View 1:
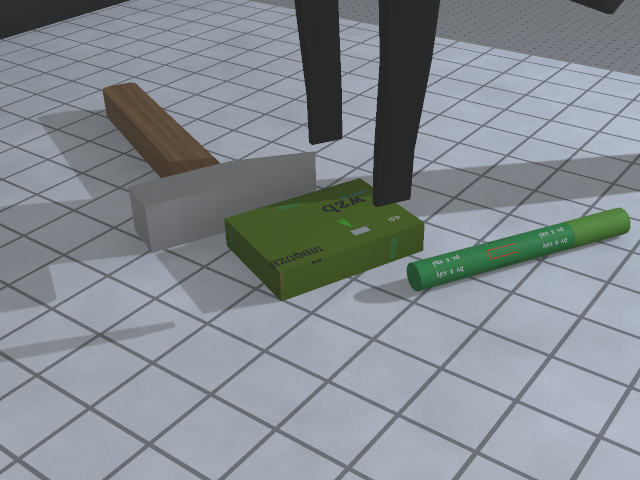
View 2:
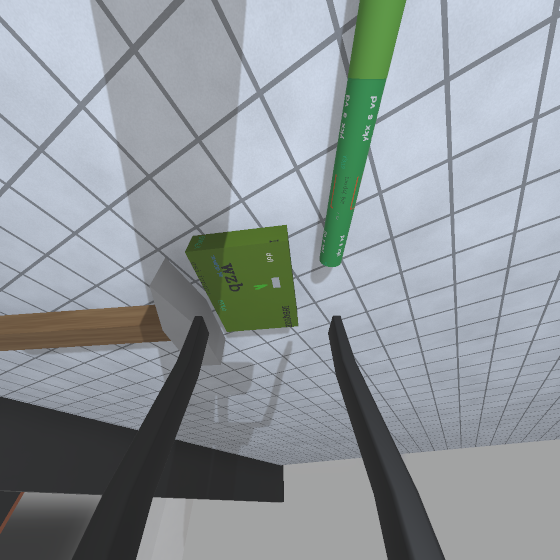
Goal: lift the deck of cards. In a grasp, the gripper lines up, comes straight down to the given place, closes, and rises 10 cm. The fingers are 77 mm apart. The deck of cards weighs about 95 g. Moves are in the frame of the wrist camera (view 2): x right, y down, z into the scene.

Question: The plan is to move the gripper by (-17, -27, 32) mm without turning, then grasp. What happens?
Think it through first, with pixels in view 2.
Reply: Open fingertips: (197, 281) and (298, 280)
Their height above the table: 14 mm
Way in: clear.
The fingers overlap it by 5 mm from their tips.
Width at the pads: 69 mm
Once gripped, the pads press on it about 5° from head-on.
Weight: about 95 g
Center of mass: (252, 286), 11 mm horizontally from the middle of where it's gripped
The pads can hold that.
Answer: It's held firmly, and lifts cleanly.
